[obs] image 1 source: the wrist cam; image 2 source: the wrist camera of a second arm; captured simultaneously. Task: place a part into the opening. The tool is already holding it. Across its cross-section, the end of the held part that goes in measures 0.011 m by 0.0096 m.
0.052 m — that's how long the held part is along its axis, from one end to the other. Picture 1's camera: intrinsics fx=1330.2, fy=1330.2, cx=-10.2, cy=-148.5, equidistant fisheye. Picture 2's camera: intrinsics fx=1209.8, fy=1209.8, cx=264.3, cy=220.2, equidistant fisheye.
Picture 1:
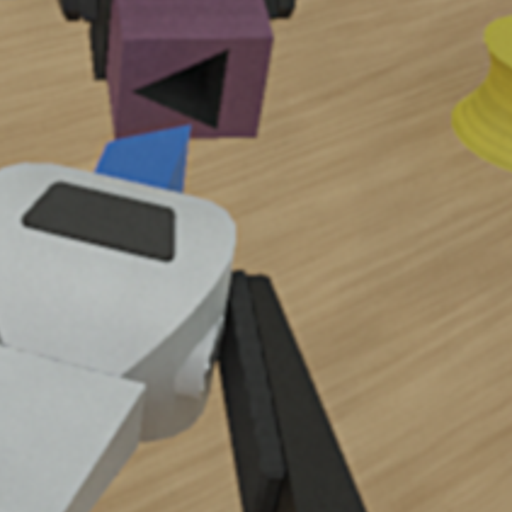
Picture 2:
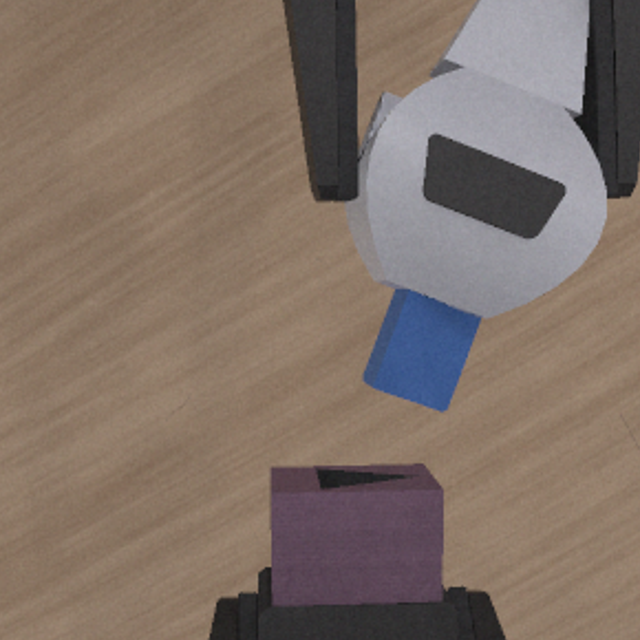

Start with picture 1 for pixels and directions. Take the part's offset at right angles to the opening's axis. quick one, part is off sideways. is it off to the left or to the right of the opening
to the left
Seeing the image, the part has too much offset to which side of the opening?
The left
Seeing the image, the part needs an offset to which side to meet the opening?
The right
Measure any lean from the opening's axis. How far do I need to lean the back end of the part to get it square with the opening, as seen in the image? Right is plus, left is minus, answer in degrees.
21°
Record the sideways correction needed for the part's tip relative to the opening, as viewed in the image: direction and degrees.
Left, 21°
